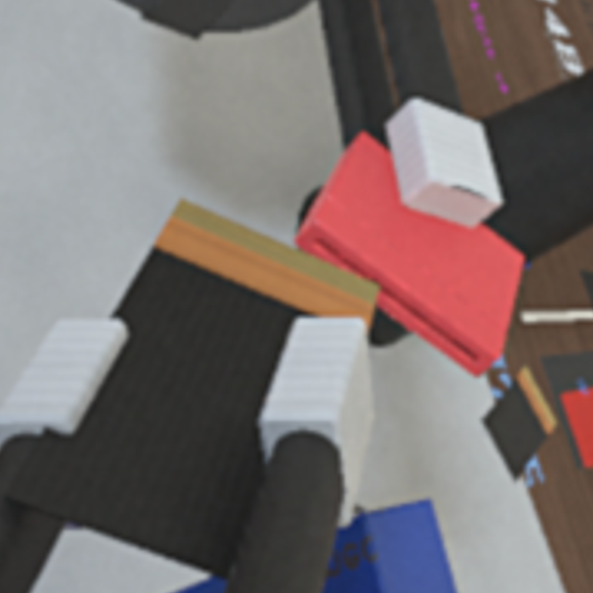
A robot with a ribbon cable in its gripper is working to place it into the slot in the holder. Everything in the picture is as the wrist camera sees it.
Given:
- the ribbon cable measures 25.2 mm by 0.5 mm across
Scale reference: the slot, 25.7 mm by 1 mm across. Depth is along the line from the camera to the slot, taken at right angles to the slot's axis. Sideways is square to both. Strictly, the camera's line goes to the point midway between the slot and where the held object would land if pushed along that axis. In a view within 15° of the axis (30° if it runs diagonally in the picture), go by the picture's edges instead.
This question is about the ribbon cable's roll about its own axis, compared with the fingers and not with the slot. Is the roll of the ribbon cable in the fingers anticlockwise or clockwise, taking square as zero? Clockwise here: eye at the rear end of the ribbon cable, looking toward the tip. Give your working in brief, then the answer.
Across its tip, its midline runs from x=185, y=201 to x=374, y=285
Square in the fingers, that would run from x=179, y=244 to x=383, y=243
So it's rolled about 29° clockwise
=> clockwise

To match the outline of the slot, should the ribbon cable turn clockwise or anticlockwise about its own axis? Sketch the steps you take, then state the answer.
Across its tip, its midline runs from x=185, y=201 to x=374, y=285
Matched to the slot, that would run from x=195, y=185 to x=363, y=299
So it's rolled about 12° anticlockwise
=> clockwise

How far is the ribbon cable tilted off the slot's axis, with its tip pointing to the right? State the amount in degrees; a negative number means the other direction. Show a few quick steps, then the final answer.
Tip at x=281, y=244
30 mm back along its center line: x=210, y=414
If it were straight, that would be at x=182, y=415
The difference has a component of 25.1 px to the right
At about 10.7 px/mm, that's 25.1 / 10.7 = 2.3 mm
Its rear end leans asin(2.3 / 30) = 4° that way, so its tip points to the left
=> -4

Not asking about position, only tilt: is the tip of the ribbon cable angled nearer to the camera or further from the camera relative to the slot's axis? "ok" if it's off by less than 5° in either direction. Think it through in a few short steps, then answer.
If it were straight, the ribbon cable would be seen about 37° from end-on
It's seen about 35° from end-on
Its rear end leans 37 - 35 = 2° nearer to the camera, so its tip points further from the camera
=> ok

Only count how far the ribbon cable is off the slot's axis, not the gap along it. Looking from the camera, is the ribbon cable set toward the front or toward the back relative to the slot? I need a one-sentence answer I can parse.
It is set toward the front.

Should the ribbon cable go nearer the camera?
No

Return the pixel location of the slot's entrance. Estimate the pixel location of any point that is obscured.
x=398, y=302

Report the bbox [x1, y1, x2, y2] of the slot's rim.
[314, 239, 478, 362]

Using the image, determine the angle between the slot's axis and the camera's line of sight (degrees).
38

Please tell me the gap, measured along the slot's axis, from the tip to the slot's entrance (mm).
5.8

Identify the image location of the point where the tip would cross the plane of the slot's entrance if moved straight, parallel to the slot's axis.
x=296, y=218

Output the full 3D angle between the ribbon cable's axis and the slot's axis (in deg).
5
